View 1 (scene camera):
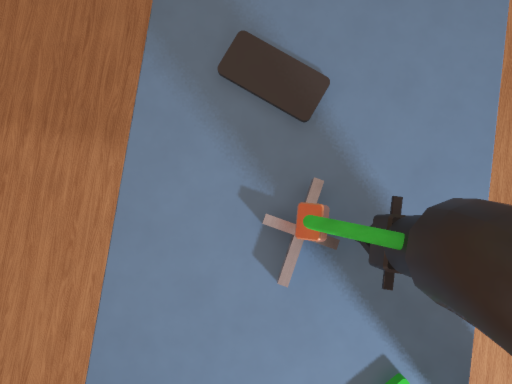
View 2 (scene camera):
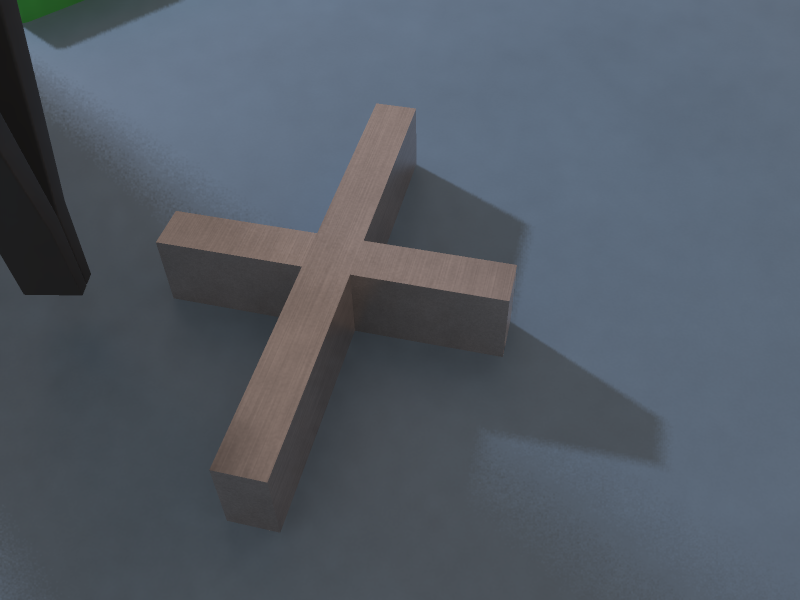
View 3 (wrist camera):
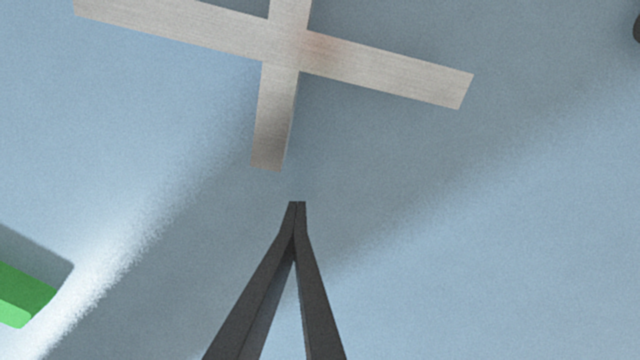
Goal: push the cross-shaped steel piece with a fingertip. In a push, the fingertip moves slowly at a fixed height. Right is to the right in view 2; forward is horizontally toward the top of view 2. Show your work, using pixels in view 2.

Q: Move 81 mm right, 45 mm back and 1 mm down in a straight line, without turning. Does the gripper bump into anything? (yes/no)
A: Path of the gripper's tip: [57, 283] to [318, 406]
Height above the table: 13 mm to 12 mm
After 67 mm, a finger hits the cross-shaped steel piece at [262, 357].
Answer: yes
